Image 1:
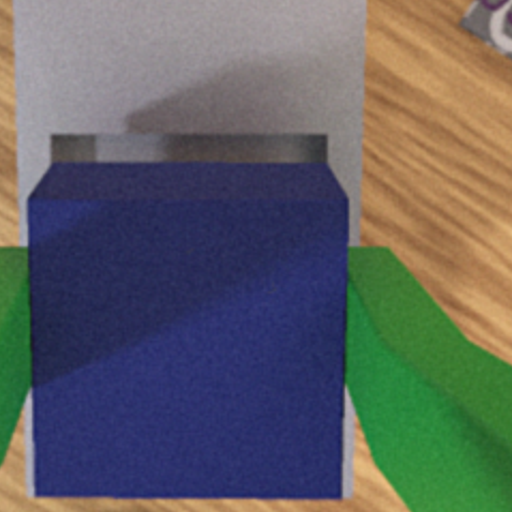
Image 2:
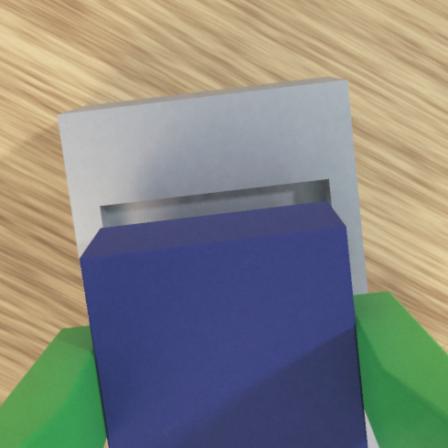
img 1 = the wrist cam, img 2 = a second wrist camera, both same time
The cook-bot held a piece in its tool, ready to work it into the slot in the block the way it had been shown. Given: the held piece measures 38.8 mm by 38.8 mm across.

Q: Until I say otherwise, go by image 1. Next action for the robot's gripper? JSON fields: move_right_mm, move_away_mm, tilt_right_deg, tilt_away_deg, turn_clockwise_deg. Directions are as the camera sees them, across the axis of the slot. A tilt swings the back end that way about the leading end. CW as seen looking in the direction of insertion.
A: {"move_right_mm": -0.1, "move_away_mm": 0.0, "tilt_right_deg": 1, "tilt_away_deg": 0, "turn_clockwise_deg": 0}
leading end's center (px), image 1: (189, 292)
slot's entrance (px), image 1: (189, 267)
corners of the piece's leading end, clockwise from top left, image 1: (53, 161), (326, 161), (321, 419), (58, 418)
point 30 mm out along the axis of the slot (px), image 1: (188, 351)
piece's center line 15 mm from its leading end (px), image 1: (188, 335)
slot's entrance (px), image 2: (227, 303)
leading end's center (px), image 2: (227, 322)
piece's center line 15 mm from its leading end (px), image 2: (228, 355)
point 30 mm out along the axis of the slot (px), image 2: (227, 366)
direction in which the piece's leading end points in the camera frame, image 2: [-0.01, -0.15, 0.99]
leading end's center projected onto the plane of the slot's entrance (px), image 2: (227, 303)
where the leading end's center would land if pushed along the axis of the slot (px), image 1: (189, 267)
